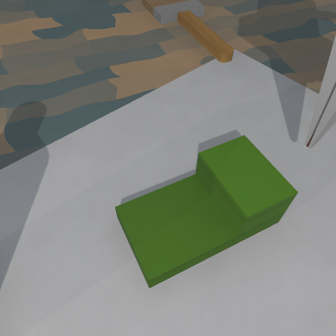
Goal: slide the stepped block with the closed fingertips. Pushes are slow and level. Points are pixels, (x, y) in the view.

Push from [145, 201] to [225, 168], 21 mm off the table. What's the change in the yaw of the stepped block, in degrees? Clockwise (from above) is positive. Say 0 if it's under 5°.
24
